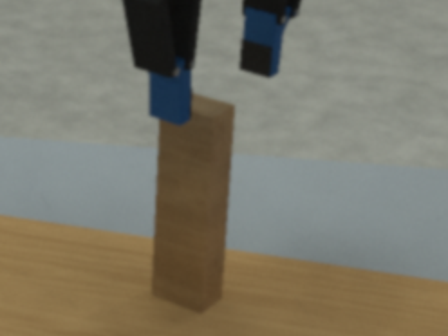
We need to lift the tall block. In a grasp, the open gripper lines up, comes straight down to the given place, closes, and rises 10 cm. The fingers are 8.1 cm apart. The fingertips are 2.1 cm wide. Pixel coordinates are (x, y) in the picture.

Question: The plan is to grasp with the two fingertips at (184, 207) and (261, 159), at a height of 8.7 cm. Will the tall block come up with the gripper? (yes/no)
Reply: yes
